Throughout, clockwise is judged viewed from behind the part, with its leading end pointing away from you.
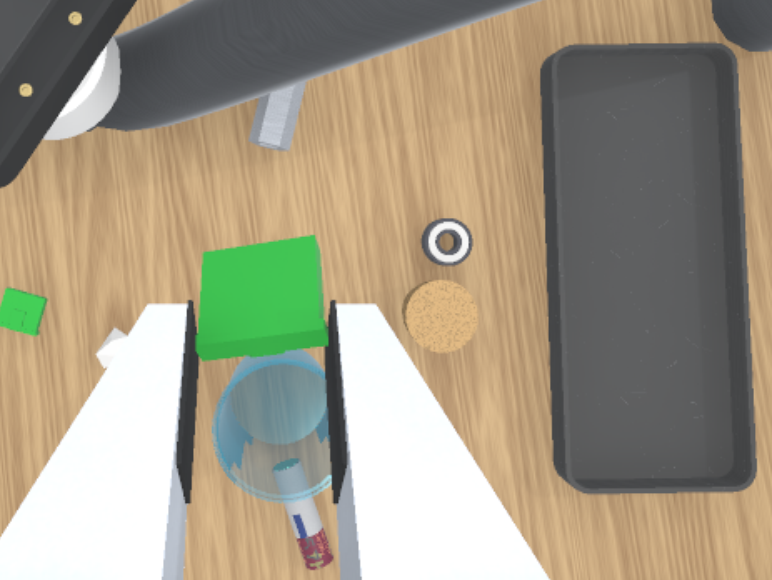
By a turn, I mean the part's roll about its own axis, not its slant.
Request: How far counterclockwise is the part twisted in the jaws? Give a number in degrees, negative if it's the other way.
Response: 15
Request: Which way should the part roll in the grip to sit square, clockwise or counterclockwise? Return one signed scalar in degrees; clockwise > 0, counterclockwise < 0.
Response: 15
